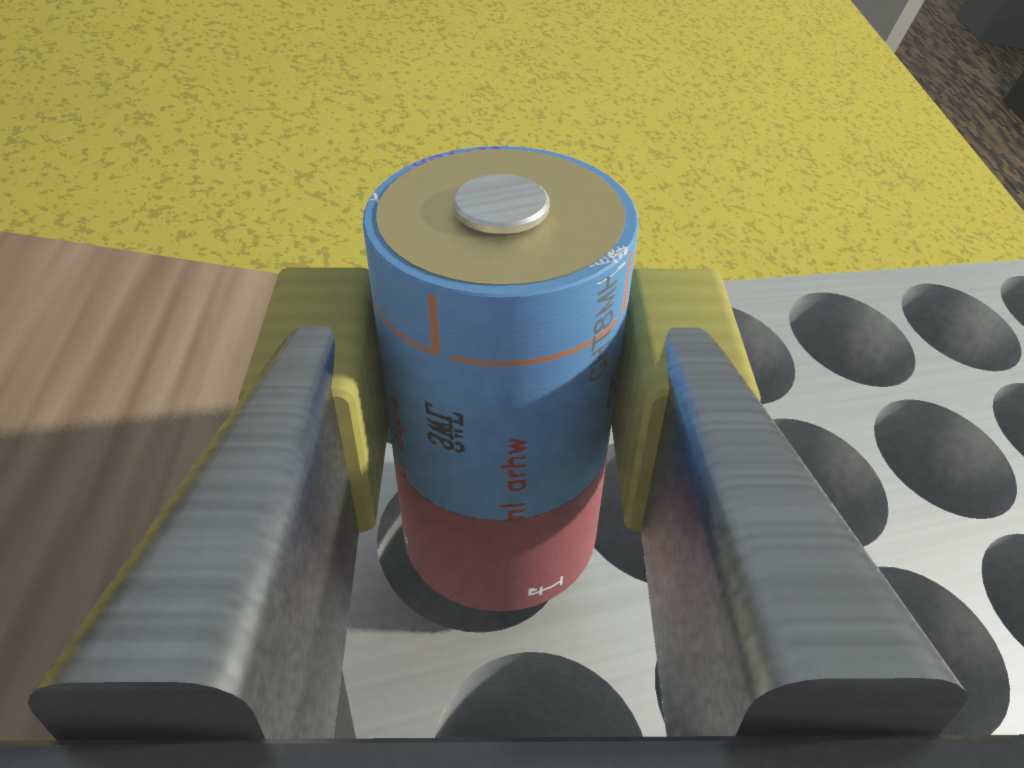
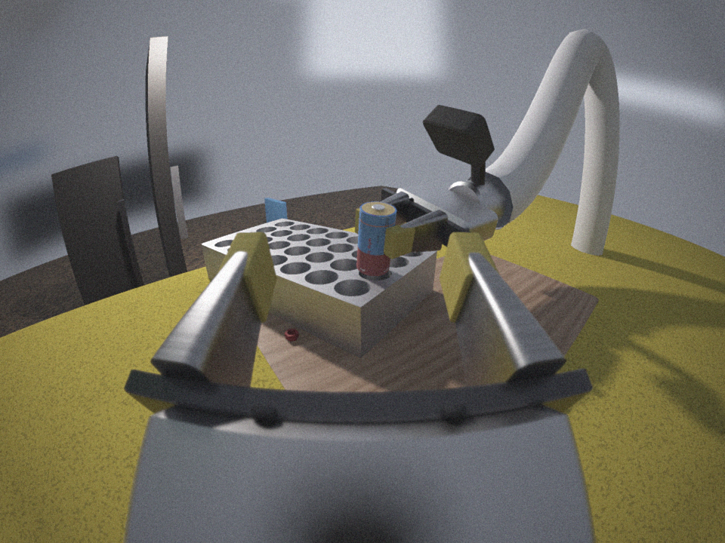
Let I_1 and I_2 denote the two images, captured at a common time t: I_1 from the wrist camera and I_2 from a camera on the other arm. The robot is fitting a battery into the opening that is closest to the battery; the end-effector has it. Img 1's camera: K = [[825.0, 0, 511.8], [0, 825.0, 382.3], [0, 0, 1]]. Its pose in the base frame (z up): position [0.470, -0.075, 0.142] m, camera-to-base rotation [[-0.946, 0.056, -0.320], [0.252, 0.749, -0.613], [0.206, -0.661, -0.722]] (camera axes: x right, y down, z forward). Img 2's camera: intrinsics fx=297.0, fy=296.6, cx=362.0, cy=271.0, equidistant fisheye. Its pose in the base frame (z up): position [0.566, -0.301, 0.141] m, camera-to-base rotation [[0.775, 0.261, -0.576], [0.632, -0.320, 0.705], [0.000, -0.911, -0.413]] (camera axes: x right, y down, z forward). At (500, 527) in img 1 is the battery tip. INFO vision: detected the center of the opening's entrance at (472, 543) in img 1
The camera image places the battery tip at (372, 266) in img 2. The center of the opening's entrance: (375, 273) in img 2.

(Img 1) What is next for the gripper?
Swing the battery's top 12 degrees to the right, pivoting on its tip. Move the battery 2.9 mm to the left and 0.9 mm toward the viewer. Then guide it straight in.
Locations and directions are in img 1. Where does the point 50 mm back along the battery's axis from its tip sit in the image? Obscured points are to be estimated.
(500, 209)
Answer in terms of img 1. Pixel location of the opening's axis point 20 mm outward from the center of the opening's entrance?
(500, 457)
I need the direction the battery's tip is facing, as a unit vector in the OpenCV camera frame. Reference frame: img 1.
[-0.01, 0.72, 0.69]
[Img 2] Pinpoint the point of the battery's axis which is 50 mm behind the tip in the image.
(378, 208)
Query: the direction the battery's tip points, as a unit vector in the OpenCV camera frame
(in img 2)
[-0.06, 0.81, 0.58]
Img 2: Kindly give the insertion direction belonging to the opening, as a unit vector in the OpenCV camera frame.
[0.00, 0.91, 0.41]
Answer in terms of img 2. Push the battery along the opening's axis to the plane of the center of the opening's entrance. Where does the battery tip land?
(372, 271)
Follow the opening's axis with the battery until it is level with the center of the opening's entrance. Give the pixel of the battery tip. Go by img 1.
(493, 545)
